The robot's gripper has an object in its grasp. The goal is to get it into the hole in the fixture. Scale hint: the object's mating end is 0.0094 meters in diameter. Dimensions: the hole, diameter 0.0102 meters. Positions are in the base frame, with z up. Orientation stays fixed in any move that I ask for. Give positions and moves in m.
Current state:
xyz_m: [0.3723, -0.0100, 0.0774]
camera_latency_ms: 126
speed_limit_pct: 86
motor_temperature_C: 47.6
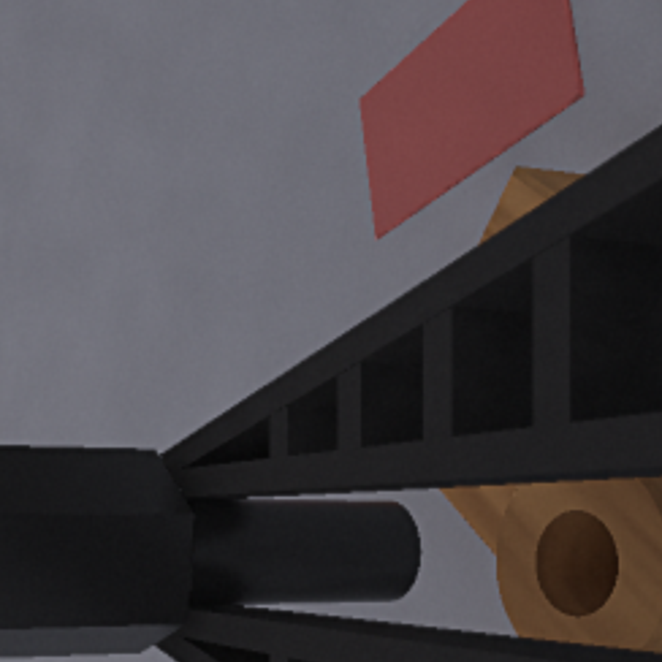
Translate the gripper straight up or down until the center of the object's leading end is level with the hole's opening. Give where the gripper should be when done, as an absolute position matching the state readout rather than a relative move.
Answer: [0.3723, -0.0100, 0.0579]
